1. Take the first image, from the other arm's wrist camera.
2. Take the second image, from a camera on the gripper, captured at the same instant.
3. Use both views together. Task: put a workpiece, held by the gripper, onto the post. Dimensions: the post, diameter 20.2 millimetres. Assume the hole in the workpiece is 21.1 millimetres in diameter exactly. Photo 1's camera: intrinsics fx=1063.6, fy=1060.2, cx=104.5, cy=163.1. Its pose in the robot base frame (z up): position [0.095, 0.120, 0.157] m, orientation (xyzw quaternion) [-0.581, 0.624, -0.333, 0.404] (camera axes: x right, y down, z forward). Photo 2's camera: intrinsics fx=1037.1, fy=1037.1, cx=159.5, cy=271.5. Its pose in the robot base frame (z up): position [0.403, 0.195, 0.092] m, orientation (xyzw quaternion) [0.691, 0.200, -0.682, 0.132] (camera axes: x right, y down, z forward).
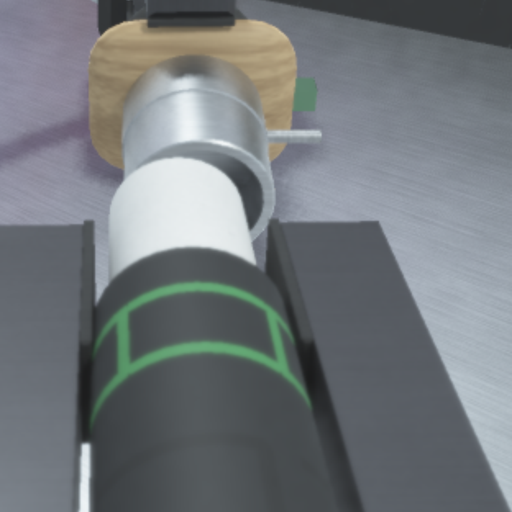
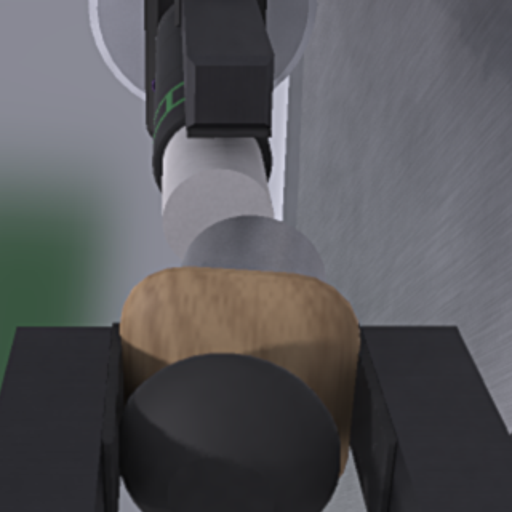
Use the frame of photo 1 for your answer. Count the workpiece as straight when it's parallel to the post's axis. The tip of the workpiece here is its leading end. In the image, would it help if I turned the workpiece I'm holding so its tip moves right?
Yes
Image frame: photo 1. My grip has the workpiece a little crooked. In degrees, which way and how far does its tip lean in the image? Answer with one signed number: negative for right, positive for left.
2°
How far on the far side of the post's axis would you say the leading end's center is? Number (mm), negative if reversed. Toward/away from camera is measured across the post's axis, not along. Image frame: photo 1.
5.9
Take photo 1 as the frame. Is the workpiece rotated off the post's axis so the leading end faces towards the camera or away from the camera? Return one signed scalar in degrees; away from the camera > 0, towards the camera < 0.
8
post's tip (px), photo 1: [176, 217]
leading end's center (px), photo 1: [199, 203]
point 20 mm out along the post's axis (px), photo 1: [169, 158]
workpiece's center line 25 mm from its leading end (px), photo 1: [192, 121]
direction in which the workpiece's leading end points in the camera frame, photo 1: [-0.02, 0.57, -0.82]
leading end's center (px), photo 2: [252, 280]
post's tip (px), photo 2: [218, 221]
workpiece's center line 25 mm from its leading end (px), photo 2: [240, 361]
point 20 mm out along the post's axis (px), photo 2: [223, 272]
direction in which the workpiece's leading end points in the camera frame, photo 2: [0.15, -0.47, 0.87]
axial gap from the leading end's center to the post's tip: 13.9 mm
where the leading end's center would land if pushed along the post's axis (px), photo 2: [246, 245]
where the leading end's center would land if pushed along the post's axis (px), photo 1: [206, 247]
